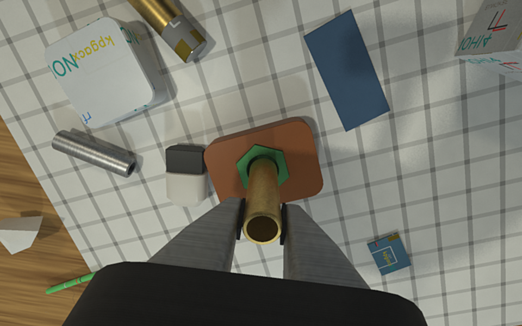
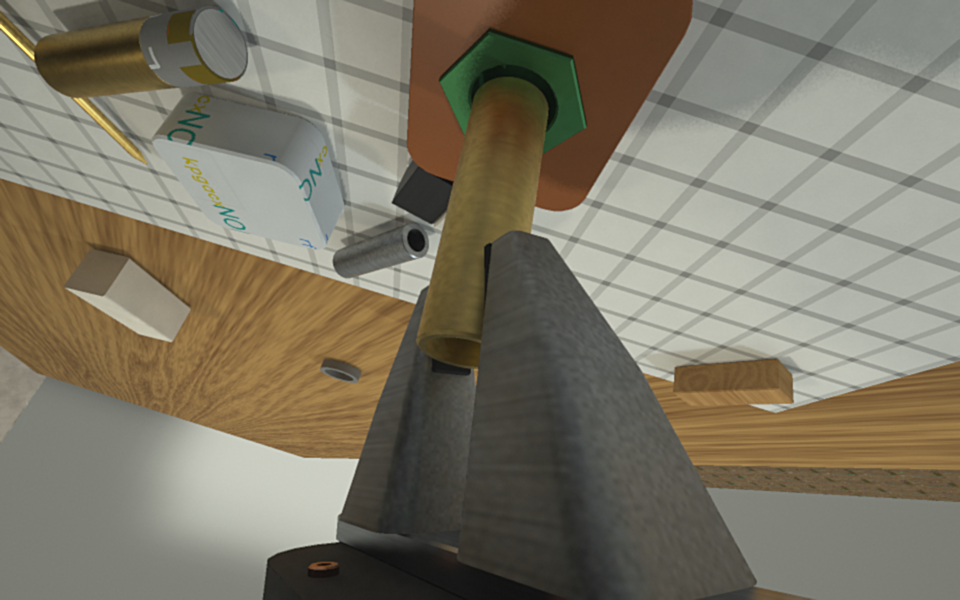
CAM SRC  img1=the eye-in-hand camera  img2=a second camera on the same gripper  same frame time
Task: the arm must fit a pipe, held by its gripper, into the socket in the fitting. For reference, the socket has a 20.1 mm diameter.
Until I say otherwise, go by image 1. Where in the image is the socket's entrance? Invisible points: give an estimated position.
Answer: (262, 170)
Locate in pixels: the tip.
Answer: (263, 171)
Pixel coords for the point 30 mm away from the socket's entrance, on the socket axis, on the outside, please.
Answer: (260, 189)
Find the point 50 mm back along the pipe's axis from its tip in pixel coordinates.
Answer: (262, 216)
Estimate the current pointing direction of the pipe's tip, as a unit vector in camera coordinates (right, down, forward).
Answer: [0.02, -0.39, 0.92]
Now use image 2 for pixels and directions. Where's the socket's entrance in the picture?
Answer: (512, 105)
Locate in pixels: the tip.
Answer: (510, 109)
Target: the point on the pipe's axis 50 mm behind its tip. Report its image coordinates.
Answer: (473, 305)
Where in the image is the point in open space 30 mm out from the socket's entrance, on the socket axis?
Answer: (481, 207)
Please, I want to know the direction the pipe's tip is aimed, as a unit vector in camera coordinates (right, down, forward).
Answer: [0.17, -0.89, 0.44]
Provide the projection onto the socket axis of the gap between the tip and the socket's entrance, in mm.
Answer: 2 mm
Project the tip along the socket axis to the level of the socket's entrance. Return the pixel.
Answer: (512, 103)
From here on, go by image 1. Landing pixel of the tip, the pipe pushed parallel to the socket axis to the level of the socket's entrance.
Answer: (263, 169)
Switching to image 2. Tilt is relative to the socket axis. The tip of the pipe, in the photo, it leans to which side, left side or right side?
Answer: left
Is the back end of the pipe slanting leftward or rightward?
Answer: It slants rightward.
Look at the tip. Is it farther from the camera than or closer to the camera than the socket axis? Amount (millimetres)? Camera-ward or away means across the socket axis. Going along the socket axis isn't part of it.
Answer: closer, 1 mm
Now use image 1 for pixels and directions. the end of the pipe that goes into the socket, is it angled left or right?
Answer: left
